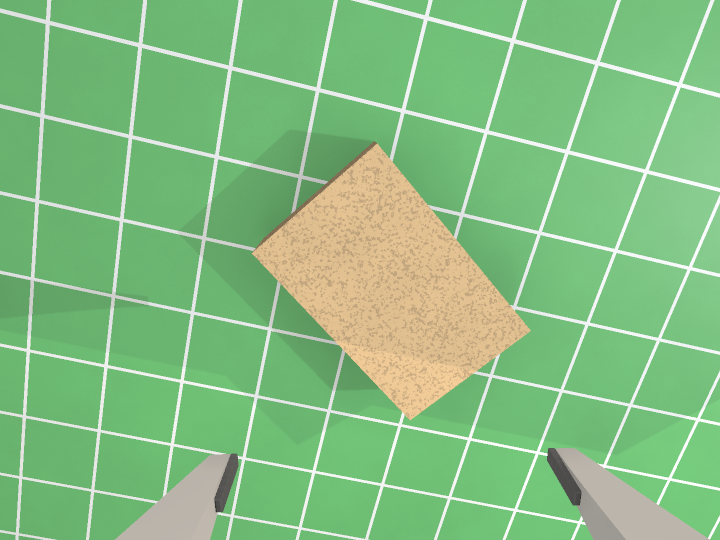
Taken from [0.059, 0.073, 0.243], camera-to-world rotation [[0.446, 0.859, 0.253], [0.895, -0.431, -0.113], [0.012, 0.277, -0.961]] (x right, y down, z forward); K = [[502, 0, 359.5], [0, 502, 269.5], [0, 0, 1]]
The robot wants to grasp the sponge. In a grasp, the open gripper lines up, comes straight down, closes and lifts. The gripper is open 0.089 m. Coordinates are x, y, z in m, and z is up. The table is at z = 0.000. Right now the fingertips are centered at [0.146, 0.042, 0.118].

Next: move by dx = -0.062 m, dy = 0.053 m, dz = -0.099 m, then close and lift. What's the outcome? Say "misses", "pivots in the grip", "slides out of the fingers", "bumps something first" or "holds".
slides out of the fingers

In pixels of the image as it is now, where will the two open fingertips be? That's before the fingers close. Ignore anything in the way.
[321, 156] and [525, 153]

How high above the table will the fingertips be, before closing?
0.019 m
